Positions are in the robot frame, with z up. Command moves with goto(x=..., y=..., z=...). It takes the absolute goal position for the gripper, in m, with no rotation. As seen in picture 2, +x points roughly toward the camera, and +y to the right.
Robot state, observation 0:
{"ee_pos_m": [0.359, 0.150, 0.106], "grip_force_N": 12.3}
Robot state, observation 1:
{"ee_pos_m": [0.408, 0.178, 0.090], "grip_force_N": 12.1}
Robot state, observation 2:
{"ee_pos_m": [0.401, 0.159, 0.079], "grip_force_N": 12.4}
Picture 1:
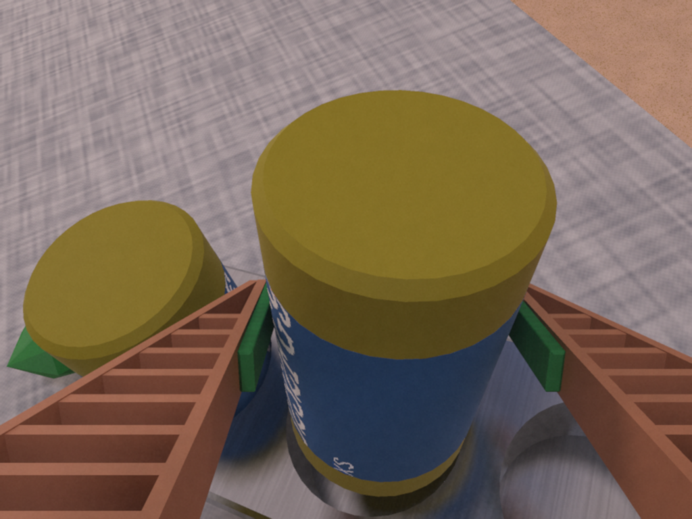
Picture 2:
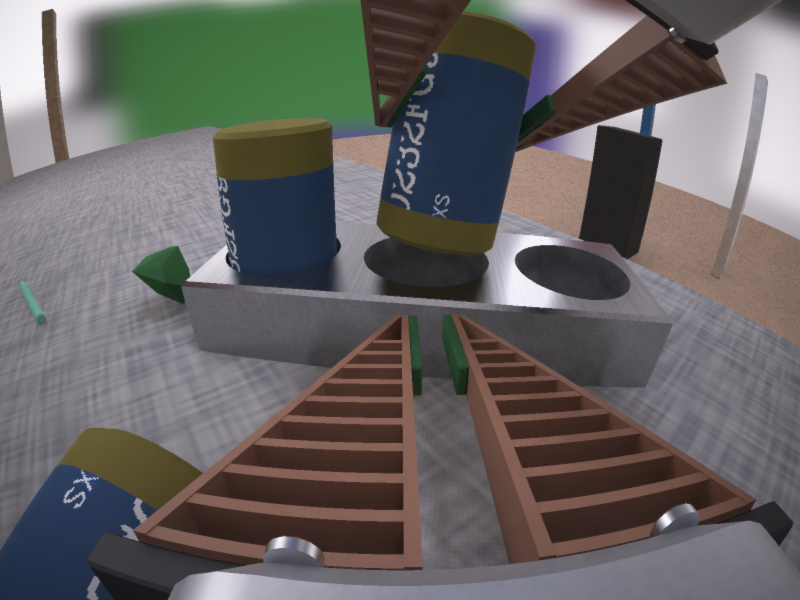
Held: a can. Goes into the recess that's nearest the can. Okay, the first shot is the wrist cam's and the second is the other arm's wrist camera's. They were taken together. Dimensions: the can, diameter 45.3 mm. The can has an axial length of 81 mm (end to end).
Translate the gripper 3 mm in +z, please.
goto(x=0.401, y=0.159, z=0.082)
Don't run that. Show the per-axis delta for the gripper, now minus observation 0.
[0.042, 0.009, -0.027]
